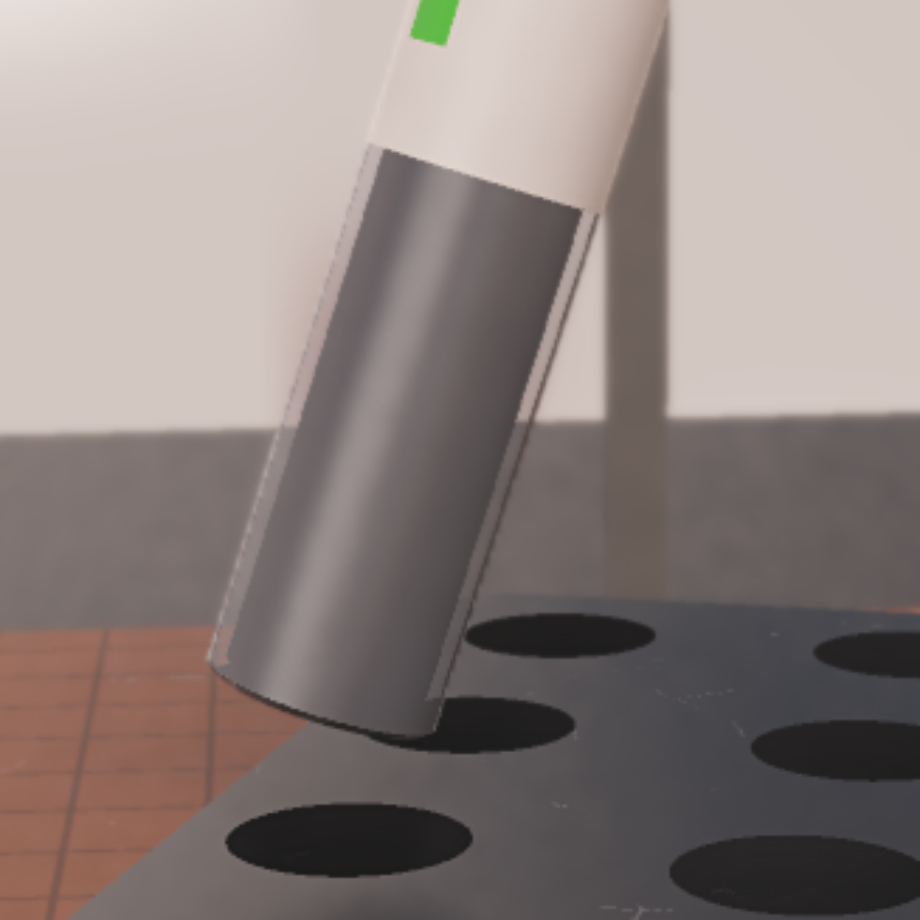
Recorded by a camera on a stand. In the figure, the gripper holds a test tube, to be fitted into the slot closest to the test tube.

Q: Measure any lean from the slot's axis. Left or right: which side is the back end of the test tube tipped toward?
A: Right
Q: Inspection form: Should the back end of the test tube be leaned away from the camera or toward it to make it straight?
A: The back end should be leaned 3° toward the camera.
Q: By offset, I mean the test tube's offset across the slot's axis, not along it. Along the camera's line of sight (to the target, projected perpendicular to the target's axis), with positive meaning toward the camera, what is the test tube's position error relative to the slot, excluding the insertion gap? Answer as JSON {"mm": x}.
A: {"mm": -1.6}
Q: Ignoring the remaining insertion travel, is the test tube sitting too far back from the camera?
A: Yes.
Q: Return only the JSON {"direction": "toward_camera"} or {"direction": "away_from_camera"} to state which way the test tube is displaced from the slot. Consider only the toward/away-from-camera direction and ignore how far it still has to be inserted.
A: {"direction": "away_from_camera"}
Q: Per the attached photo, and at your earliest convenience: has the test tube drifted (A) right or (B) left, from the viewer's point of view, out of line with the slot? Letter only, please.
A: B
